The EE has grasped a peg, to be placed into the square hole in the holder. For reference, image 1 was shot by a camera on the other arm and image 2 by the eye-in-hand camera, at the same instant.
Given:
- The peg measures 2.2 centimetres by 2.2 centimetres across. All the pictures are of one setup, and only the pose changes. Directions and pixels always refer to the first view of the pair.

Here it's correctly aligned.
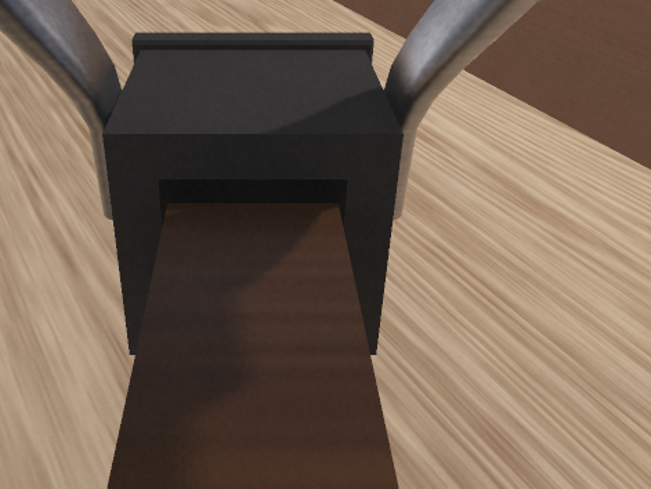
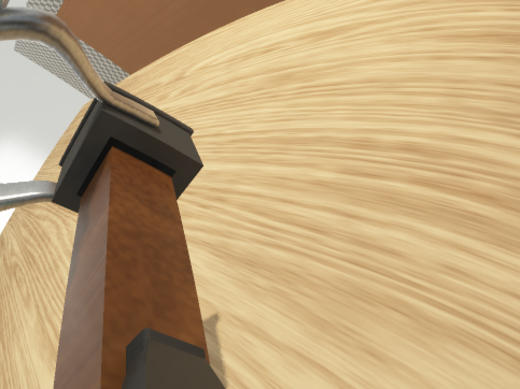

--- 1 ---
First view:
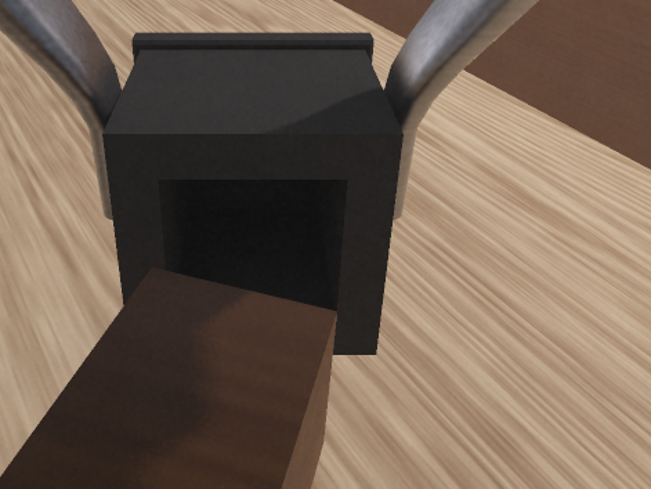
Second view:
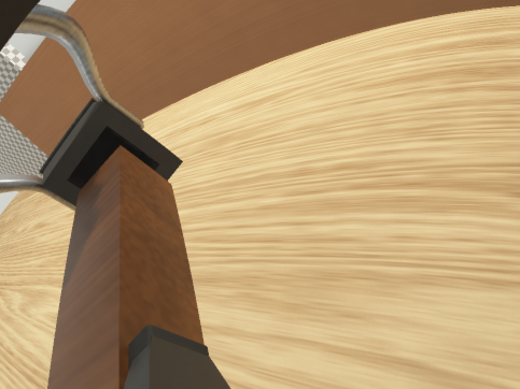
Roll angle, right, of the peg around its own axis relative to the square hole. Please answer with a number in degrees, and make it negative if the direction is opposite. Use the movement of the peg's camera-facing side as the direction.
1
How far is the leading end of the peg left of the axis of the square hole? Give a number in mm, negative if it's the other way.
1
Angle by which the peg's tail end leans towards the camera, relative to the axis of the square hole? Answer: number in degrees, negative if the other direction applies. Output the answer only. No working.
-2
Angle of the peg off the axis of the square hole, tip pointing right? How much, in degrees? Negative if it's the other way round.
19
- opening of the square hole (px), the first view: (252, 255)
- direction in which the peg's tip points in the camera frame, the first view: [0.32, -0.48, 0.82]
